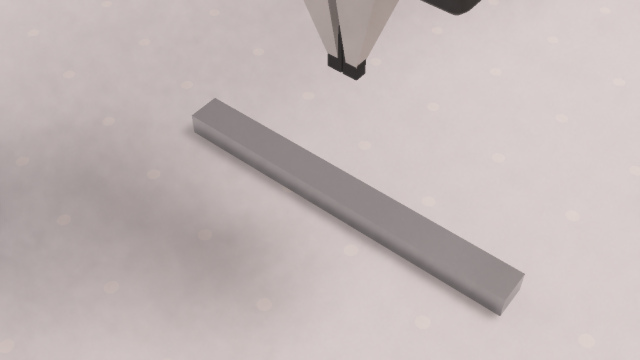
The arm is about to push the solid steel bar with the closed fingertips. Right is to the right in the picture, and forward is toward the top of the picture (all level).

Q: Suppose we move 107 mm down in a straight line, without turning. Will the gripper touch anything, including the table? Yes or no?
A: Yes
